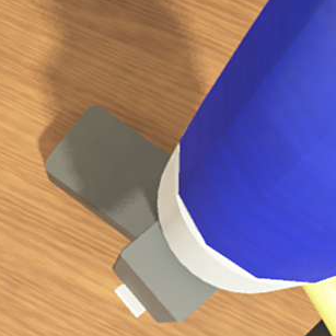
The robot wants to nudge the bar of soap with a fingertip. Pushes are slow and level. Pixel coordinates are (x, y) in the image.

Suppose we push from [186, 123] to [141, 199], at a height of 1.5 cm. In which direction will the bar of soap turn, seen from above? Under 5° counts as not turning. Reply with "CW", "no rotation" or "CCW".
CW
